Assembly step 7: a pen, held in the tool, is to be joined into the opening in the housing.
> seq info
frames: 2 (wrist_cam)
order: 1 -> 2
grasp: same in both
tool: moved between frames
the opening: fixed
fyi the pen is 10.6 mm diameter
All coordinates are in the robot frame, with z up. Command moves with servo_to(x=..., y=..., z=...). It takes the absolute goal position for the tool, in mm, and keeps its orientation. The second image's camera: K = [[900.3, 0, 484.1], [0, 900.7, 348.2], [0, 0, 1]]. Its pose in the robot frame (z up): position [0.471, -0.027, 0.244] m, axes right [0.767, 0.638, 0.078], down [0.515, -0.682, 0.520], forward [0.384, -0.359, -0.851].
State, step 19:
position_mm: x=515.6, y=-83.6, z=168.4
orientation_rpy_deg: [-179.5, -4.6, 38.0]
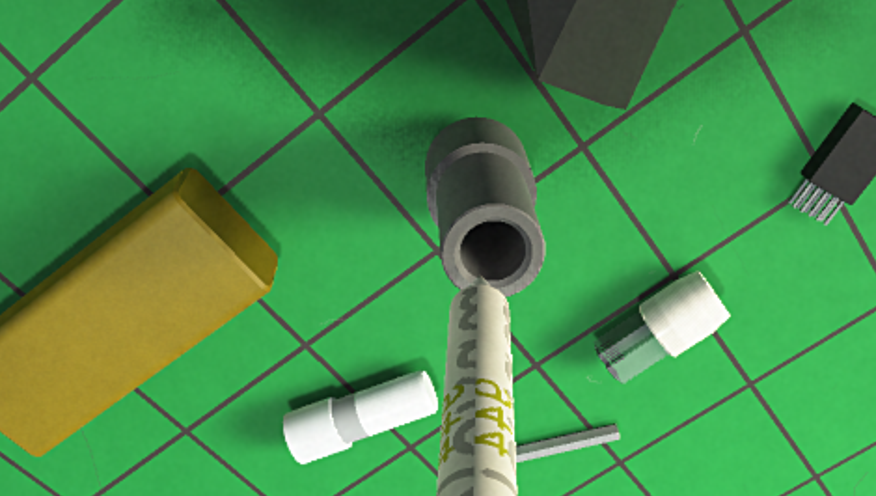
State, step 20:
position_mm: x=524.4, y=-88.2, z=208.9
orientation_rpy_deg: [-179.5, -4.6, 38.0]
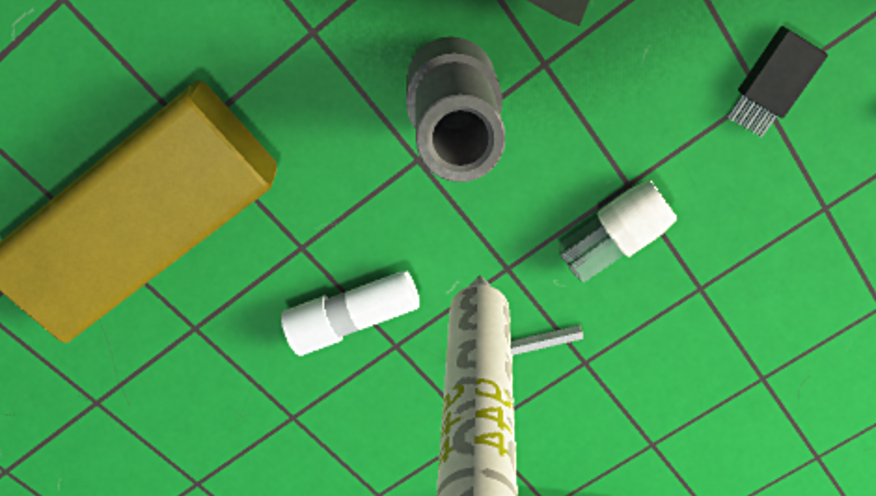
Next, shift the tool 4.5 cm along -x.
servo_to(x=479.4, y=-88.2, z=208.9)

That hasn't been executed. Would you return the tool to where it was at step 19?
servo_to(x=515.6, y=-83.6, z=168.4)

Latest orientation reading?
[-179.5, -4.6, 38.0]
